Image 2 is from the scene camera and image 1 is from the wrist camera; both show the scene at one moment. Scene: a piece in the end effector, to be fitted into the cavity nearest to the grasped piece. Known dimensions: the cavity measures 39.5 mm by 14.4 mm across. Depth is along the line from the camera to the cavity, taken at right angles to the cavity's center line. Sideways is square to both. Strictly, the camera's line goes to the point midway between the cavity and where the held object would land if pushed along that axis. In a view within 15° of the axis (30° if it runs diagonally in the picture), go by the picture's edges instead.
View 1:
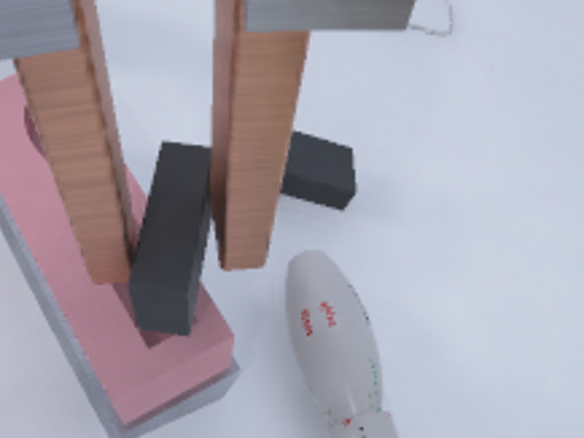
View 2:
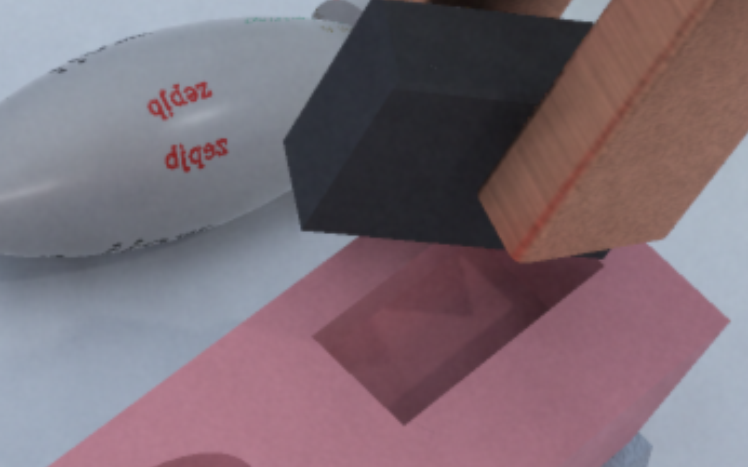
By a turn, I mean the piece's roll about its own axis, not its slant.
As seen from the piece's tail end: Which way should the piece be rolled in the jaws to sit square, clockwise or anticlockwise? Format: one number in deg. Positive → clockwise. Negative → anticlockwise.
-16

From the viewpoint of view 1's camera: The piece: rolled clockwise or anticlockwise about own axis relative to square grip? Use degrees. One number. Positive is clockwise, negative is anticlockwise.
16

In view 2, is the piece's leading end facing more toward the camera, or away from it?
Away
